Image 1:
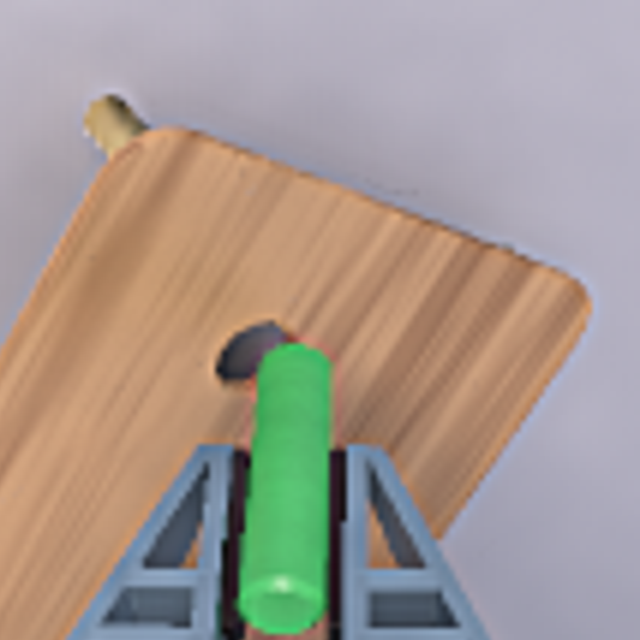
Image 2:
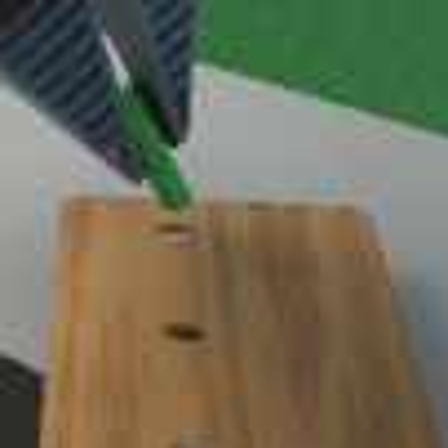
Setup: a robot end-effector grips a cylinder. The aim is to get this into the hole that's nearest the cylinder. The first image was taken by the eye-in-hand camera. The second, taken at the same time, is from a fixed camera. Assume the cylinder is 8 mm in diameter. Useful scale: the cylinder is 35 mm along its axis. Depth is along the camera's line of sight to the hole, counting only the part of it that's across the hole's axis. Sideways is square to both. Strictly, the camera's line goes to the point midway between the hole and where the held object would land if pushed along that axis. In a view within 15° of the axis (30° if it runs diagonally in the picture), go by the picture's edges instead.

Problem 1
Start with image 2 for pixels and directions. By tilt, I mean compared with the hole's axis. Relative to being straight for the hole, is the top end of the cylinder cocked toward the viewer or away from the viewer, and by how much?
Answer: Toward the viewer, 18°
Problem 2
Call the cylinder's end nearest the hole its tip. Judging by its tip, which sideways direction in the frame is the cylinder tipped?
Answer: Right
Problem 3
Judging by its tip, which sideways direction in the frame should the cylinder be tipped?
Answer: Left
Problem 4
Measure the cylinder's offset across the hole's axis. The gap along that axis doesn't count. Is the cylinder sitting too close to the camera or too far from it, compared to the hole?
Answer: Too far
